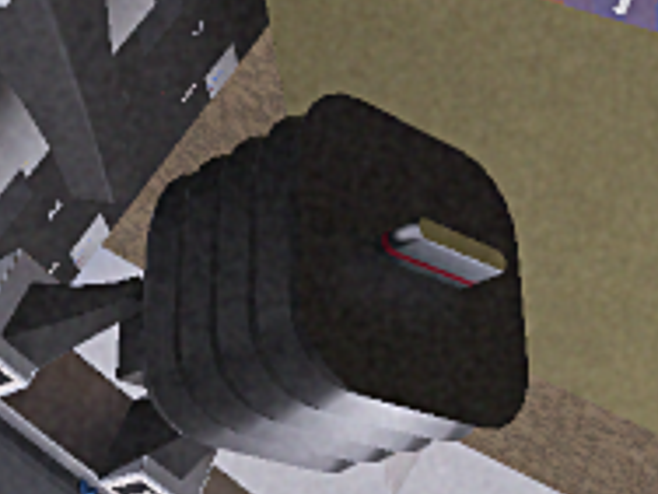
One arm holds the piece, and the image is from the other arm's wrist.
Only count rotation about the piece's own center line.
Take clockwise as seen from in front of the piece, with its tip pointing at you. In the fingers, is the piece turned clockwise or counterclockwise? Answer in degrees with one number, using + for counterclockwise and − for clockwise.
24
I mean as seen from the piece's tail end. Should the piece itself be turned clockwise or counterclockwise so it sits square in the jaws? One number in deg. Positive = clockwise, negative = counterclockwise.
-24
